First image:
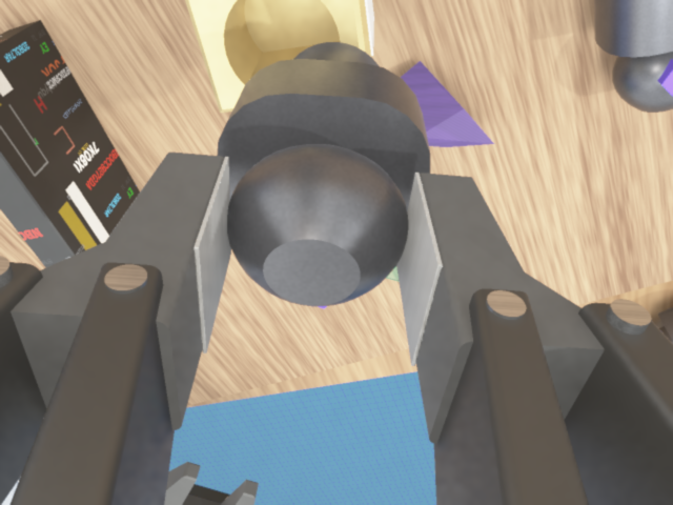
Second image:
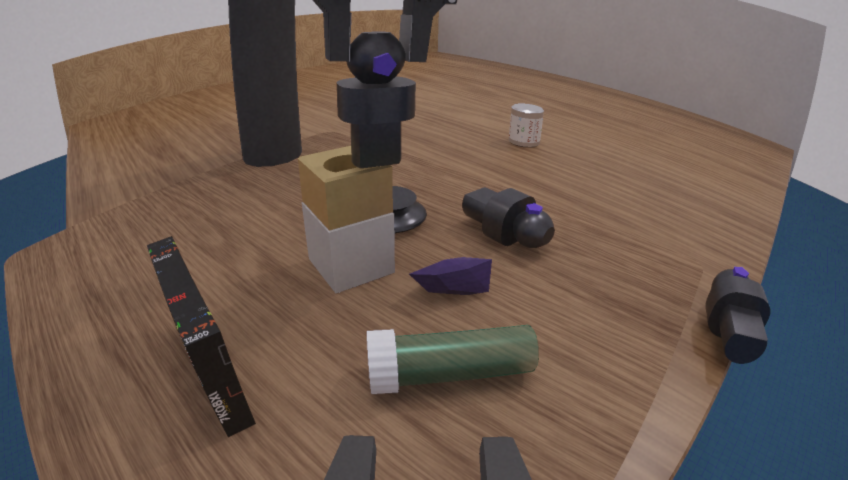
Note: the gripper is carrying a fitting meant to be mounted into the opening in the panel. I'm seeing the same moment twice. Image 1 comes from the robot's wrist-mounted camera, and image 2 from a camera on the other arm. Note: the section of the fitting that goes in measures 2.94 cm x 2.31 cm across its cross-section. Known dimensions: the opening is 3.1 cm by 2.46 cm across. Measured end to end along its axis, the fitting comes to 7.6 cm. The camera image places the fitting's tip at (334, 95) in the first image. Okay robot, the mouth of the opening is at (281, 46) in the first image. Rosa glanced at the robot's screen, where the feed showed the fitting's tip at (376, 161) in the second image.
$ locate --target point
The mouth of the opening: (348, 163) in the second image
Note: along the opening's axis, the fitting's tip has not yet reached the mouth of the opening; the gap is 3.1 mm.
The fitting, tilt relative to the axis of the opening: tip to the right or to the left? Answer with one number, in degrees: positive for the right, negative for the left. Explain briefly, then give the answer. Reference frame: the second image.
Tip at (376, 161)
50 mm back along its center line: (375, 78)
If it were straight, that would be at (374, 78)
The difference has a component of 1.0 px to the right
At about 1.81 px/mm, that's 1.0 / 1.81 = 0.6 mm
Its rear end leans asin(0.6 / 50) = 1° that way, so its tip points to the left
=> -1
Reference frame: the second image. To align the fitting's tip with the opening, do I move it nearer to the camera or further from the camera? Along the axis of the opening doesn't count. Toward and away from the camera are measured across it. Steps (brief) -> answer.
The second image: tip at (376, 161), opening at (348, 163)
The first image: tip at (334, 95), opening at (281, 46)
Let g be the gap along the axis, d the offset away from the second image's camera, and s the offset to the right in the second image
s ≈ 16.8 mm
In the second image it looks 0.0 mm out along the axis: 0.93 g + 0.36 d - 0.01 s = 0.0
In the first image it looks 5.1 mm out along the axis: 0.33 g - 0.93 d - 0.17 s = 5.1
Solving: g = 3.1 mm, d = -7.5 mm
=> Further
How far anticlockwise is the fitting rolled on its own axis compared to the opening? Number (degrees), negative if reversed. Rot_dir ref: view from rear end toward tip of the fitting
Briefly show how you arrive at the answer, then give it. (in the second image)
Across its tip, its midline runs from (353, 164) to (398, 159)
Matched to the opening, that would run from (355, 166) to (396, 157)
So it's rolled about 12° clockwise
=> -12
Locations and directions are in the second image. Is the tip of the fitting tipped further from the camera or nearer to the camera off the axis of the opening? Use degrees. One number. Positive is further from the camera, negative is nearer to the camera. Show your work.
If it were straight, the fitting would be seen about 69° from end-on
It's seen about 70° from end-on
Its rear end leans 70 - 69 = 1° further from the camera, so its tip points nearer to the camera
=> -1
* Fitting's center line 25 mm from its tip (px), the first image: (329, 136)
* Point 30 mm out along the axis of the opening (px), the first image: (263, 89)
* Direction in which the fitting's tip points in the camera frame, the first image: [0.04, -0.62, 0.79]
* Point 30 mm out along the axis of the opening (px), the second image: (346, 115)
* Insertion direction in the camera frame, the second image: [-0.02, 0.85, 0.52]
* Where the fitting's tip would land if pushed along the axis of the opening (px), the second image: (376, 166)
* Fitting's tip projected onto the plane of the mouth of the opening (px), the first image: (334, 91)
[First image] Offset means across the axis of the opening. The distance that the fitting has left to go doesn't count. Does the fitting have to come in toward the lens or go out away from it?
in
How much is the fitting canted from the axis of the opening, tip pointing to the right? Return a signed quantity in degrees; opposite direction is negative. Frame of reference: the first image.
-1
